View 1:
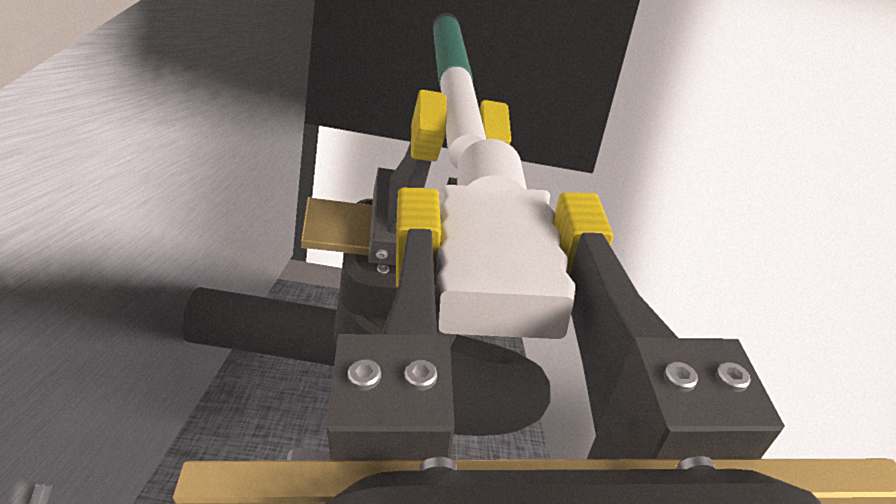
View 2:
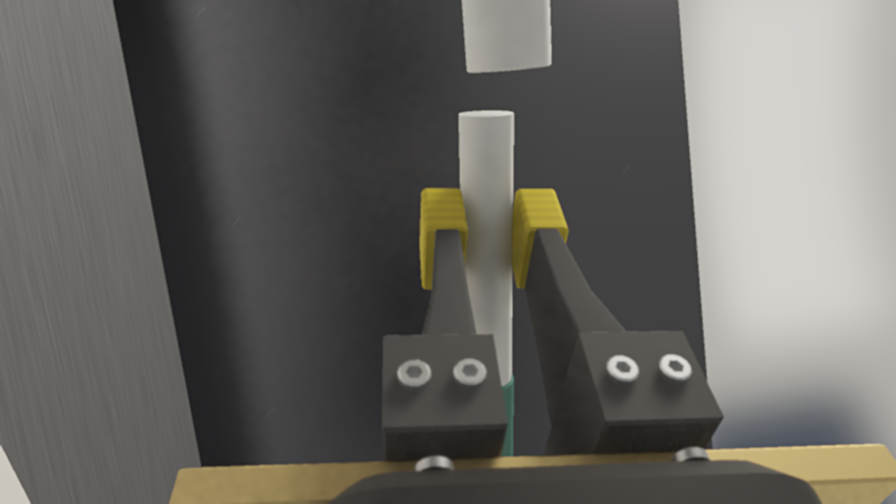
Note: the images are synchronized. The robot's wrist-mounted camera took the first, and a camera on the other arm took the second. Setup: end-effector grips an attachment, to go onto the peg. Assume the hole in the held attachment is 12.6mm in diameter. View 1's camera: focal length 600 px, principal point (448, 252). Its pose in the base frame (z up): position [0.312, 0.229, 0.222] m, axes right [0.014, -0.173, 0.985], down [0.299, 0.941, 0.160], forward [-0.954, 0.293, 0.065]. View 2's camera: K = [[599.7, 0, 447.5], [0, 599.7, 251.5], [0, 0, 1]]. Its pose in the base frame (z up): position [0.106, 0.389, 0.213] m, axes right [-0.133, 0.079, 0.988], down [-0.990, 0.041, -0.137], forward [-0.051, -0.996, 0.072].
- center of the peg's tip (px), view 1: (468, 153)
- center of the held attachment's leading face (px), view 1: (489, 168)
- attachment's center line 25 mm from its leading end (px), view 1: (493, 210)
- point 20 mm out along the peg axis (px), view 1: (474, 183)
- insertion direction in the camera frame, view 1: [-0.05, -0.56, 0.83]
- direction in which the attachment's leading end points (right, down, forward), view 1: [0.01, -0.55, 0.84]
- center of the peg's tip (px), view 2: (486, 113)
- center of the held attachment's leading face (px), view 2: (508, 68)
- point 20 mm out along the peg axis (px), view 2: (485, 19)
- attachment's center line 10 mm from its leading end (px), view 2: (506, 20)
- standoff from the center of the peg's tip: 9.6 mm
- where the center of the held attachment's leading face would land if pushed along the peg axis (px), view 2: (508, 112)
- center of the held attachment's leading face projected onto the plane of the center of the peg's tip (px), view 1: (485, 154)
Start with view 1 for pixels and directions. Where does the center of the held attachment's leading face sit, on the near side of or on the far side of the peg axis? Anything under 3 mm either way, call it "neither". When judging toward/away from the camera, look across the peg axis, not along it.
neither
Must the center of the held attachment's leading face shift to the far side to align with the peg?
no
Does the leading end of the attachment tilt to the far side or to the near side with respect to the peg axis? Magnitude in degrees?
1.2° to the far side
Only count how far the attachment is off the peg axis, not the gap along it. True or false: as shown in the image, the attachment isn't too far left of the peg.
True
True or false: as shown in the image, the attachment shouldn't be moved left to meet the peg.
False
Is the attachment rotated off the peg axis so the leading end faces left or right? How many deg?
3.1° right
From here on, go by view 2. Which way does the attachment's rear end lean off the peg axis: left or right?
left
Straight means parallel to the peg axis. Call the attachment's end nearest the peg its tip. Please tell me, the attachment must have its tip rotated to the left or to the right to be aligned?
To the left.
